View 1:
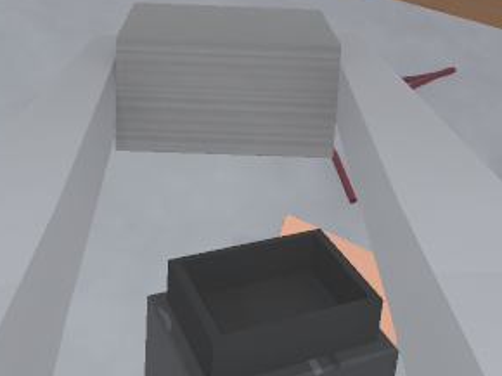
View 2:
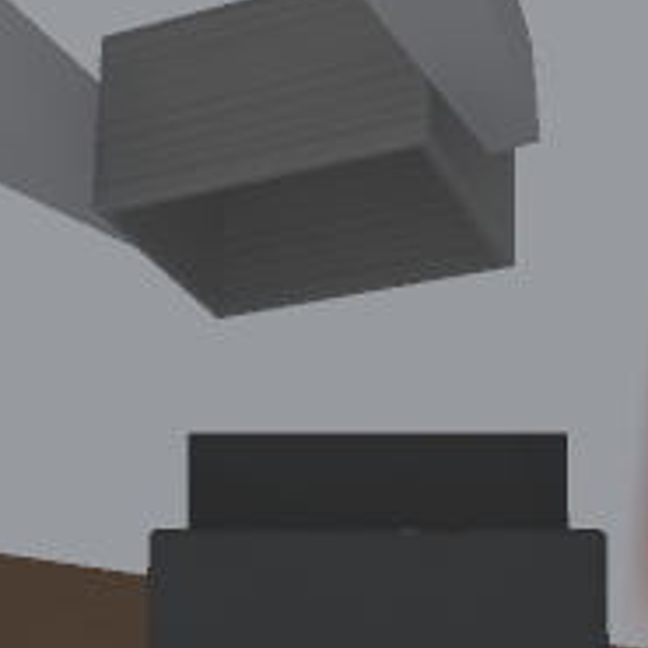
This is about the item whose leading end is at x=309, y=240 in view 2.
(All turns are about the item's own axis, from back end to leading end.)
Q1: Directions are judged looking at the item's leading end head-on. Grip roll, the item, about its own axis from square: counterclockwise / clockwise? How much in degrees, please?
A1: Clockwise, 0.3 degrees
